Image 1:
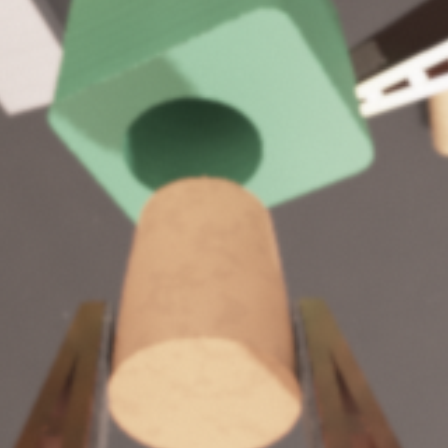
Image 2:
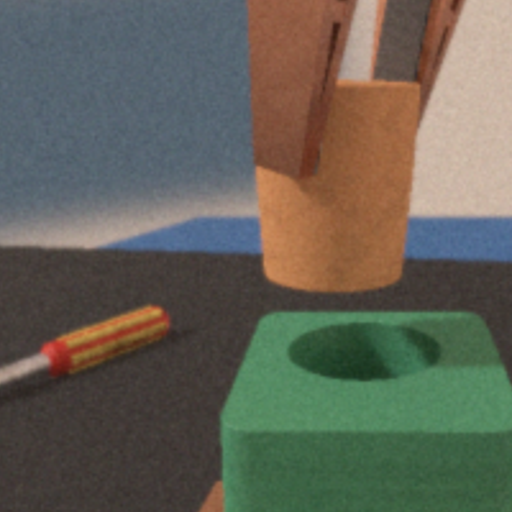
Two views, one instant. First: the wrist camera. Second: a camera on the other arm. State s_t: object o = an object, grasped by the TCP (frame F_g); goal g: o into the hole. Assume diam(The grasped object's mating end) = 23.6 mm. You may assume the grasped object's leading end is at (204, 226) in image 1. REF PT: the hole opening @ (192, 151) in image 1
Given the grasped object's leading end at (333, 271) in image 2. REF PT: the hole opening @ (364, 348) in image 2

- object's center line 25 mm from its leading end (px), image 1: (204, 372)
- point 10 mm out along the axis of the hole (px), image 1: (193, 196)
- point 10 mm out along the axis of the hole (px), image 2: (364, 286)
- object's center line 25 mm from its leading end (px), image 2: (336, 108)
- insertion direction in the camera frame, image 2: [0.00, 0.99, 0.13]
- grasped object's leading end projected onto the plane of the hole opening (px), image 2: (333, 347)
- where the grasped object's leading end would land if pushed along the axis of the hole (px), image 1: (203, 170)
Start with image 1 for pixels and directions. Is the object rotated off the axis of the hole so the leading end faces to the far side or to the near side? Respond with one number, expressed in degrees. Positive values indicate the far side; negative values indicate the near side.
1.2
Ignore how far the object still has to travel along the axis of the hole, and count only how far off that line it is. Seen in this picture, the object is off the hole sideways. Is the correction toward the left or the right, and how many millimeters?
Toward the left, 1.8 mm
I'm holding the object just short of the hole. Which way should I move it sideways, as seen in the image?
Left.
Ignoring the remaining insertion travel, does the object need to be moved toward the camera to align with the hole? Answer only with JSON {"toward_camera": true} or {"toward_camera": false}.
{"toward_camera": true}
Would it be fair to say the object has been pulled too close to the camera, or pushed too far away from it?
pushed
